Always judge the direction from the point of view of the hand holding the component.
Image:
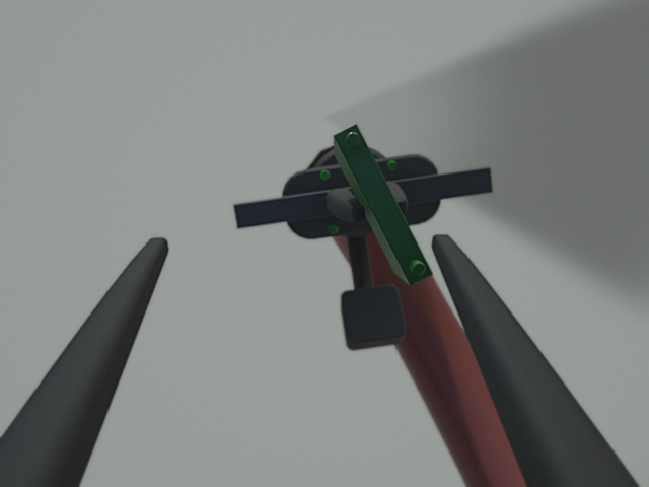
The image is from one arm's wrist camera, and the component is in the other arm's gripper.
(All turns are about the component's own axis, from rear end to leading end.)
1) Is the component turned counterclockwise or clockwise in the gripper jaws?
clockwise
